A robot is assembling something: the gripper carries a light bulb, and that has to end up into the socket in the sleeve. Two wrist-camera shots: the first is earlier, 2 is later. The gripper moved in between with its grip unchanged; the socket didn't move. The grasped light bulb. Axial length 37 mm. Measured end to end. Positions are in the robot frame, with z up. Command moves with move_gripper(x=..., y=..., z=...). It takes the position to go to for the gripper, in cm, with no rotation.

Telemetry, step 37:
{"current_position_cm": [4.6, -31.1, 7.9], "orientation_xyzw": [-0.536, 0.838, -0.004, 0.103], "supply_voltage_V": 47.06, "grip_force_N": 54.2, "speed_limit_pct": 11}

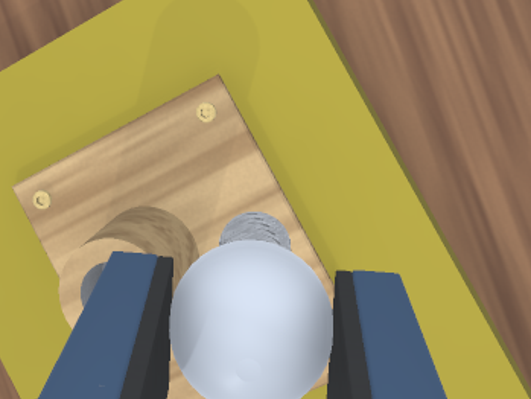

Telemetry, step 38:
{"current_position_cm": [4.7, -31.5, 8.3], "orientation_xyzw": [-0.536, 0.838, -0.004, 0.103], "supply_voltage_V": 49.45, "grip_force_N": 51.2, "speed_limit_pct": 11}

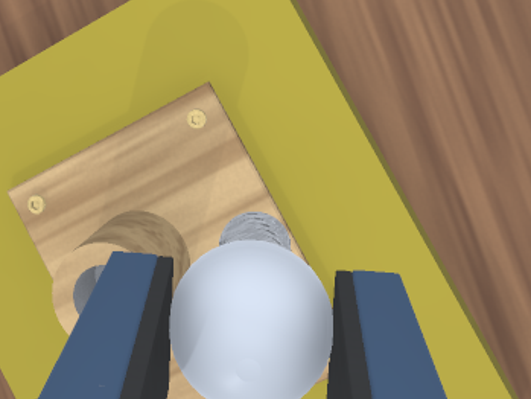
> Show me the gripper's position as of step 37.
[4.6, -31.1, 7.9]
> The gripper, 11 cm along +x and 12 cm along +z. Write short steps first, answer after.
Now at [4.7, -31.5, 8.3]
Move by [11.0, 0.0, 12.0]
x: 4.7 + 11.0 = 15.7
y: -31.5 + 0.0 = -31.5
z: 8.3 + 12.0 = 20.3
Answer: move_gripper(x=15.7, y=-31.5, z=20.3)
